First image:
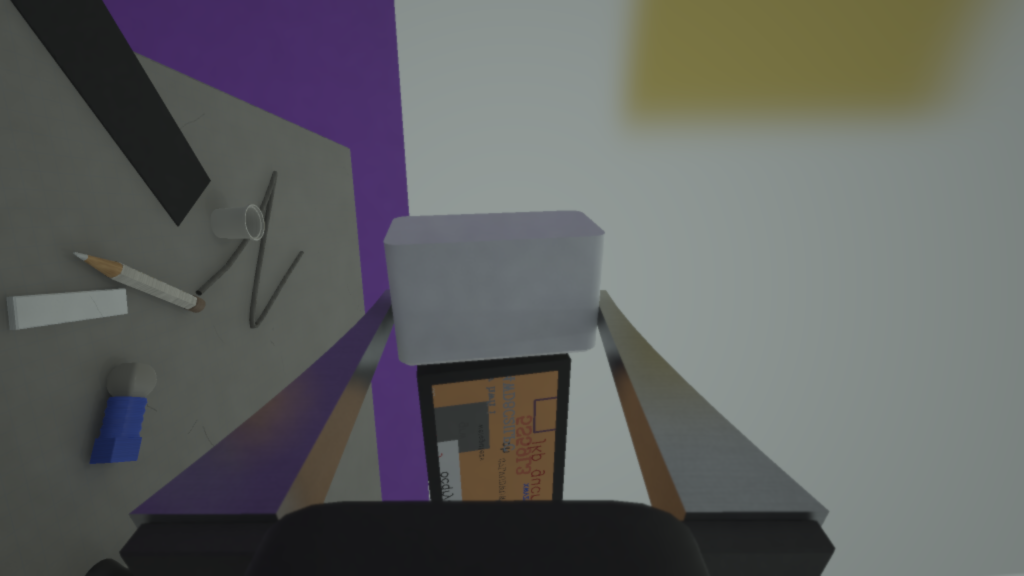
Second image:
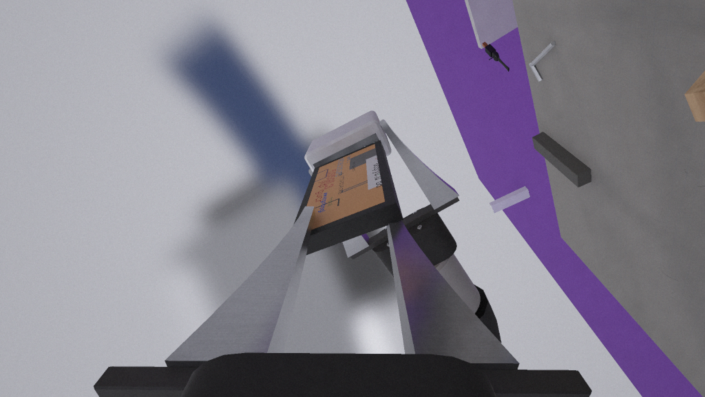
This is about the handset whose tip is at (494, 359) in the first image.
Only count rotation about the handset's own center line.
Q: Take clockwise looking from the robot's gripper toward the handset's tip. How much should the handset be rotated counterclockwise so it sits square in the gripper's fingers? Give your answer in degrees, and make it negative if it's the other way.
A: -24
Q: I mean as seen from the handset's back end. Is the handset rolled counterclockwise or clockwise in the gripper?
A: counterclockwise
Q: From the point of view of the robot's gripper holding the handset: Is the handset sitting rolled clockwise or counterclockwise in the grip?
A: counterclockwise
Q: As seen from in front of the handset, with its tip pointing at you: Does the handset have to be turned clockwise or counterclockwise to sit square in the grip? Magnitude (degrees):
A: 24 deg counterclockwise
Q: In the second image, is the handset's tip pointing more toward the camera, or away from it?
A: away
